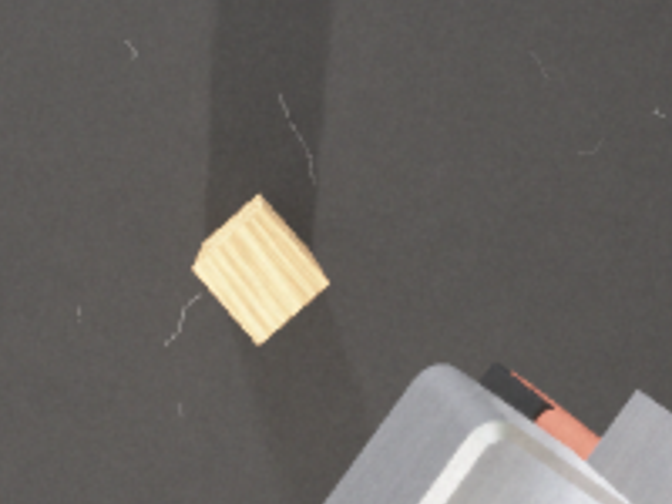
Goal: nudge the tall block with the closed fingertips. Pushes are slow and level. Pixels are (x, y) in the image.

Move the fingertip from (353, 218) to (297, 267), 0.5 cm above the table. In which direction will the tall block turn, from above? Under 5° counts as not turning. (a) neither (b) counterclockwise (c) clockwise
c
